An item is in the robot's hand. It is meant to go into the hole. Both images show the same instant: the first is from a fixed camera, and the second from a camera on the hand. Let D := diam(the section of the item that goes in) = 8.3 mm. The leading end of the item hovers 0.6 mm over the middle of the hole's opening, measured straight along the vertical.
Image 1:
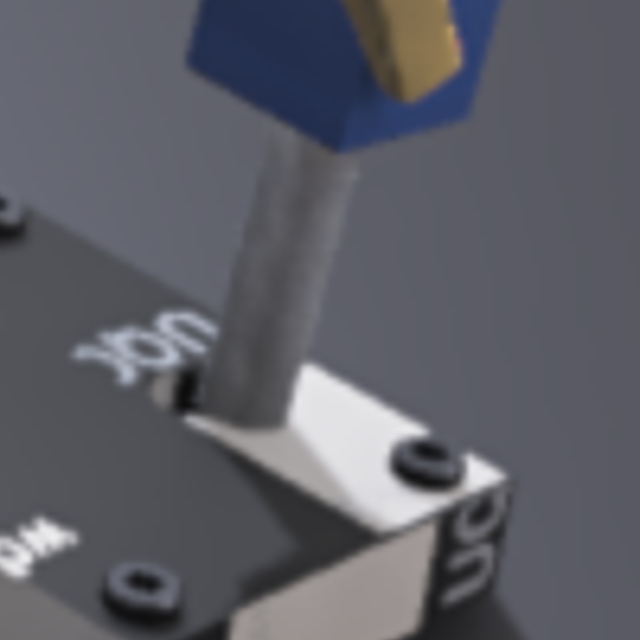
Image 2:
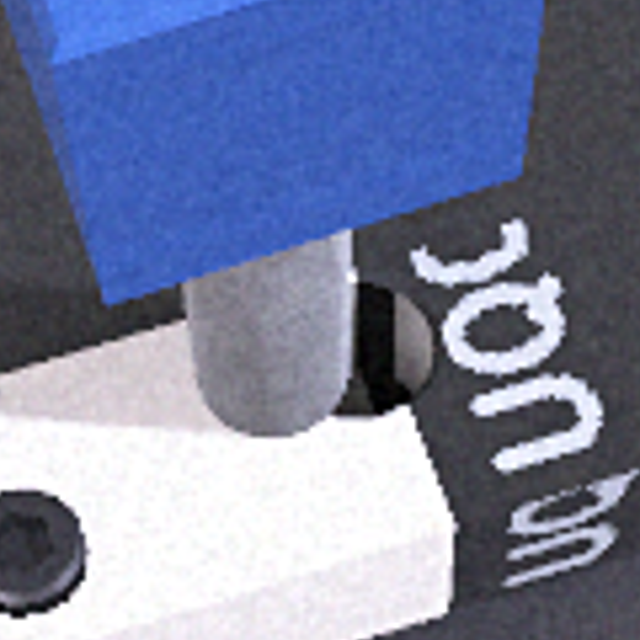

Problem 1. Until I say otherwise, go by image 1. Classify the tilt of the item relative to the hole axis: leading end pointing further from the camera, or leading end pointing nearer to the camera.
nearer
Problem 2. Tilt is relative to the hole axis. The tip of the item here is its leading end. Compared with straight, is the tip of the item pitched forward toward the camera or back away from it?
The tip is pitched forward toward the camera.
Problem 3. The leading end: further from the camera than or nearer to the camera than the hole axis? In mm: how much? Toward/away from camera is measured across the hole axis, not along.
nearer, 2.7 mm
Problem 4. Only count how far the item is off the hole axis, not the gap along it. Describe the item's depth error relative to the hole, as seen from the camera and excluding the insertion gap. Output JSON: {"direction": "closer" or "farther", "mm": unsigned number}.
{"direction": "closer", "mm": 2.7}
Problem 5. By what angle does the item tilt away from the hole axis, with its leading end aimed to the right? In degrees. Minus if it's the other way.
-5
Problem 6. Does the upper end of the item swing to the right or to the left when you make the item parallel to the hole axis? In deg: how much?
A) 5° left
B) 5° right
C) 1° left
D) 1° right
A
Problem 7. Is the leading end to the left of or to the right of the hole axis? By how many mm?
right, 3.9 mm
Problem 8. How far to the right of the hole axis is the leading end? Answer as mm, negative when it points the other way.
3.9
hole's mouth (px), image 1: (199, 392)
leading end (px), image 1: (242, 409)
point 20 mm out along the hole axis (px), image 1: (233, 191)
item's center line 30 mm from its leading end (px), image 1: (323, 101)
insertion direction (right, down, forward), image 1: [-0.11, 0.91, 0.40]
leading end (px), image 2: (272, 368)
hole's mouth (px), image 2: (354, 345)
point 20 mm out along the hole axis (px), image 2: (353, 123)
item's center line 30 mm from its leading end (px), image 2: (248, 70)
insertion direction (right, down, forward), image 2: [0.04, 0.36, 0.93]
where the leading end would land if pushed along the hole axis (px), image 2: (272, 373)
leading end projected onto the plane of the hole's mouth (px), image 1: (241, 414)
